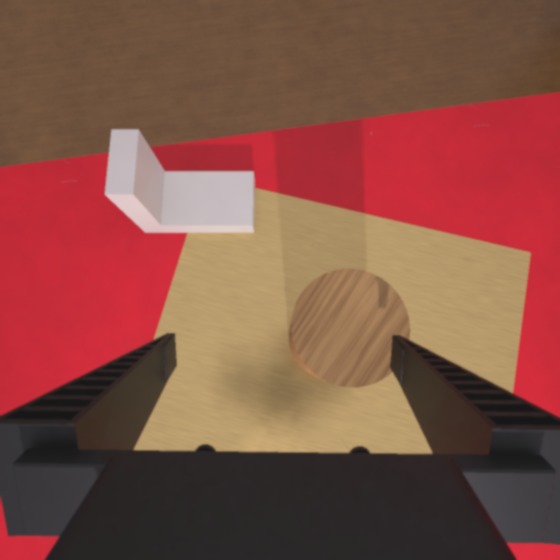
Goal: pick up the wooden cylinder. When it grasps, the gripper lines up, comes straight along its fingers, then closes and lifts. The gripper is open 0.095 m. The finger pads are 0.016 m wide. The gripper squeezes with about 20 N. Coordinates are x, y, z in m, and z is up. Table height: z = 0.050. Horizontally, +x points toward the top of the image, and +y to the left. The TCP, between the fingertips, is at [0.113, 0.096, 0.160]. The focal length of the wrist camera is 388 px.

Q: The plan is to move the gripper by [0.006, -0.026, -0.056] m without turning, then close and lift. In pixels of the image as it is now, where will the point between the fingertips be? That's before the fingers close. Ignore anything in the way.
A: [328, 342]

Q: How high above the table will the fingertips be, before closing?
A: 0.054 m

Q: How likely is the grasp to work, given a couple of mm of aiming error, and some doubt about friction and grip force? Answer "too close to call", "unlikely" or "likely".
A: likely

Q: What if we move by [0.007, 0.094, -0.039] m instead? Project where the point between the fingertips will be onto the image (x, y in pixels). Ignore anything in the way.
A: [111, 338]

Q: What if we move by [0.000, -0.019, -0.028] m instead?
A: [319, 352]

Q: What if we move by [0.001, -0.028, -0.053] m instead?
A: [332, 351]
